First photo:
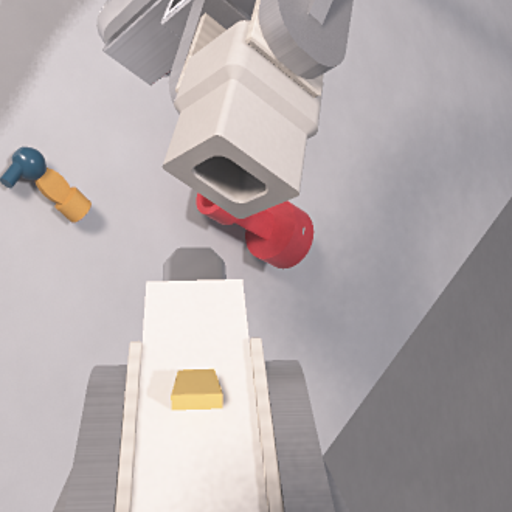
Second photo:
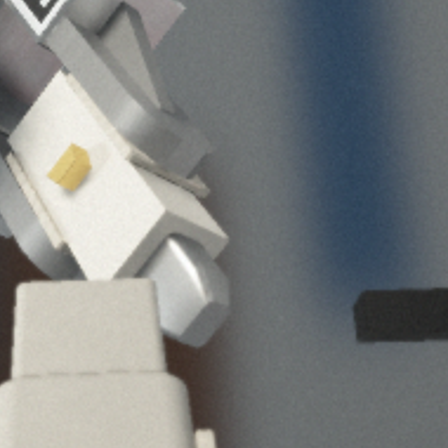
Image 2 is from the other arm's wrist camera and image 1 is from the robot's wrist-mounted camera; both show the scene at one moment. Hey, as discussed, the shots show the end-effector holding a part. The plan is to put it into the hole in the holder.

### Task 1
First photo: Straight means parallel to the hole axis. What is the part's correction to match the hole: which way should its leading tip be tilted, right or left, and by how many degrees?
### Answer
Right, 12 degrees

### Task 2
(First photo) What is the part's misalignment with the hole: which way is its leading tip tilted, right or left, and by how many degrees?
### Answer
Left, 12 degrees

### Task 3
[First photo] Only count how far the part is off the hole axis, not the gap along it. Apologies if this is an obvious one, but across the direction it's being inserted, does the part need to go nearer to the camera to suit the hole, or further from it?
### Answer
nearer

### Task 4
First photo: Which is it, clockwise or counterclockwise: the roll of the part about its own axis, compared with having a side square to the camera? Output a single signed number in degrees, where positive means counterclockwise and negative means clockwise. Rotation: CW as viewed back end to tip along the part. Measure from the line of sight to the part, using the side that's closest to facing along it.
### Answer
0

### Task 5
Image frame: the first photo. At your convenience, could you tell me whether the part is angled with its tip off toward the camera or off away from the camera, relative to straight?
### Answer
Away

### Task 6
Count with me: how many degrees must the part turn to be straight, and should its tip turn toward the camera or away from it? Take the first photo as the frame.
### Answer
18 degrees, toward the camera.

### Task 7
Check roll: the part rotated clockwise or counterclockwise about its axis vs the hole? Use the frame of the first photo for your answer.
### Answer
counterclockwise

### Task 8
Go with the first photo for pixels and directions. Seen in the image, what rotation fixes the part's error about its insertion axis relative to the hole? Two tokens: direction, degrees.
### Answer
clockwise 42
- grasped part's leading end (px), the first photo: [194, 257]
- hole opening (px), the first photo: [229, 180]
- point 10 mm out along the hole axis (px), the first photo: [215, 241]
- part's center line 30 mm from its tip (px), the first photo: [198, 464]
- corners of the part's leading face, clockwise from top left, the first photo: [174, 247], [213, 246], [213, 266], [175, 267]
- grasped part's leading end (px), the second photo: [205, 324]
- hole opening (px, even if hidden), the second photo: [88, 338]
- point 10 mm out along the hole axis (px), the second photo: [85, 266]
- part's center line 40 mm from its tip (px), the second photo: [71, 131]
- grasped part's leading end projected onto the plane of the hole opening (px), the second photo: [213, 371]
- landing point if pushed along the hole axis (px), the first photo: [202, 222]

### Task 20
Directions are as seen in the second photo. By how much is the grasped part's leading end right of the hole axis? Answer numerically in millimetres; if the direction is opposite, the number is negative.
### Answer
12.5

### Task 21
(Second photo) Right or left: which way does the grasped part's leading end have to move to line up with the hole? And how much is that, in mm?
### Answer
left, 12.5 mm
